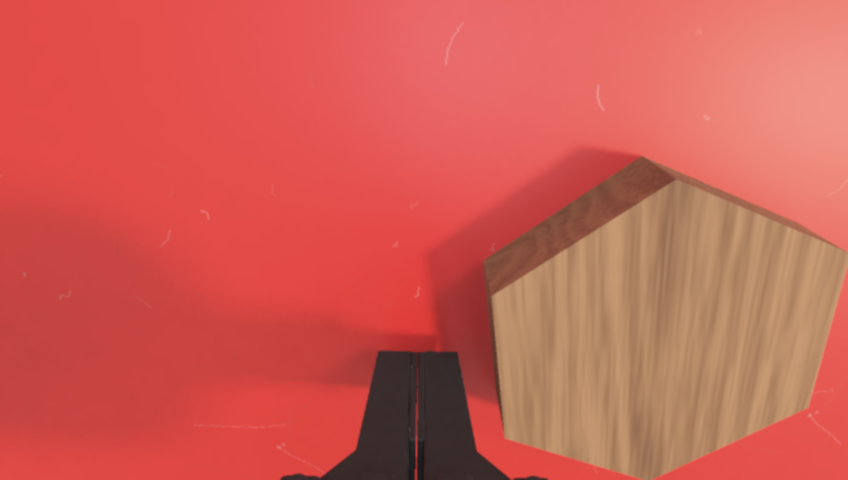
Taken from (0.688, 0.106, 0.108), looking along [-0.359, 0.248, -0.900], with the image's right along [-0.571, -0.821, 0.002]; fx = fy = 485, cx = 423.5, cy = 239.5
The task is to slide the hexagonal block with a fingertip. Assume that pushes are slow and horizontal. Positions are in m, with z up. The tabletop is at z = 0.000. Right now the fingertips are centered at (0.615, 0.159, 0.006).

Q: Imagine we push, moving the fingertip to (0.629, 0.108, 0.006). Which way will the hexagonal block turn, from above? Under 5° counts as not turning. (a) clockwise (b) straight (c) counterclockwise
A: a
